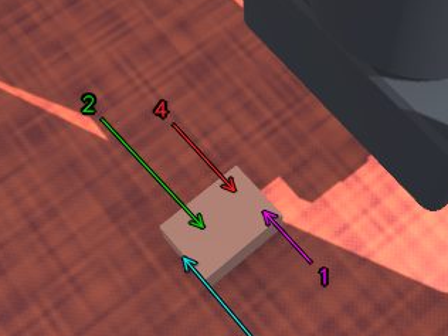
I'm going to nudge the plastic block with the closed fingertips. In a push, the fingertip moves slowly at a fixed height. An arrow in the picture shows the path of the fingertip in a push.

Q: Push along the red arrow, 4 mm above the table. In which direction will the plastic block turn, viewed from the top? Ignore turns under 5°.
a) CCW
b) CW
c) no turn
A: b
